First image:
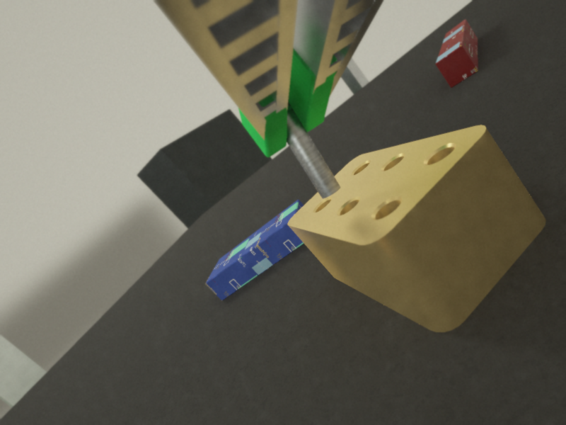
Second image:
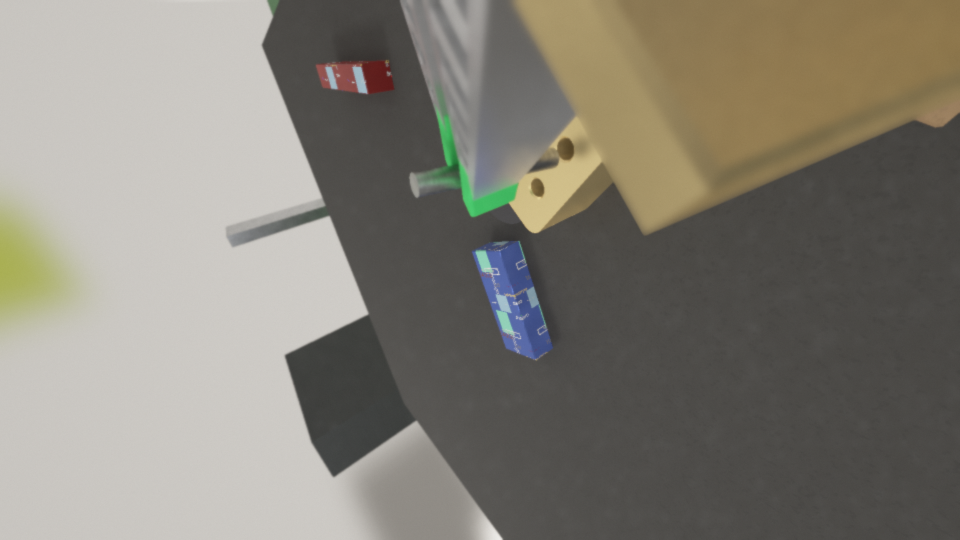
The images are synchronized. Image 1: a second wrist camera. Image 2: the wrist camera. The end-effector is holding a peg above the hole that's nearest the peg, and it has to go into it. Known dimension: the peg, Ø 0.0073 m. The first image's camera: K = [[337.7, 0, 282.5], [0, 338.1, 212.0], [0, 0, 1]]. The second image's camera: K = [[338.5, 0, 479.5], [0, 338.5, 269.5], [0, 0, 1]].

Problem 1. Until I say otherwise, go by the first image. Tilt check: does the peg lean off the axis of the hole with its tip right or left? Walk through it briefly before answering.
Tip at (331,192)
20 mm back along its center line: (299,141)
If it were straight, that would be at (293,146)
The difference has a component of 7.8 px right
At about 3.12 px/mm, that's 7.8 / 3.12 = 2.5 mm
Its tail end leans asin(2.5 / 20) = 7° that way, so its tip points left
Final answer: left
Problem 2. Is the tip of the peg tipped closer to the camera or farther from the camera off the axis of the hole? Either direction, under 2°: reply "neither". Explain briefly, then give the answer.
If it were straight, the peg would be seen about 75° from end-on
It's seen about 79° from end-on
Its tail end leans 79 - 75 = 4° farther from the camera, so its tip points closer to the camera
Final answer: closer
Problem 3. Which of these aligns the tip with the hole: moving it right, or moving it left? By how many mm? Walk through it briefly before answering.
Tip at (331,192), hole at (348,206)
Gap along the axis ≈ 7.6 mm
Pushed straight in, it lands at (344,209)
Its miss has a component of 4.6 px left
Scale that way ≈ 2.96 px/mm
Offset = 4.6 / 2.96 = 1.6 mm
Final answer: right, 1.6 mm
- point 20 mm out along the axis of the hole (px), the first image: (311,161)
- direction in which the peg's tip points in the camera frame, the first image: [0.54, 0.82, 0.17]
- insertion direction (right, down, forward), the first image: [0.64, 0.74, 0.21]
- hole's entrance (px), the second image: (564,149)
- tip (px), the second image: (552,158)
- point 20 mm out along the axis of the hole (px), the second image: (524,163)
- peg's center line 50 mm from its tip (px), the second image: (421,183)
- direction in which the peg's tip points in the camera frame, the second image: [0.86, -0.29, 0.41]
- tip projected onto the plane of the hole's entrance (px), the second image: (566,153)
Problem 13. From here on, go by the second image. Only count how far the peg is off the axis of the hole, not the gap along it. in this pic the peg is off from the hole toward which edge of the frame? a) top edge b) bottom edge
b
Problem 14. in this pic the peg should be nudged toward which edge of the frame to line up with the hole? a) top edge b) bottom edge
a
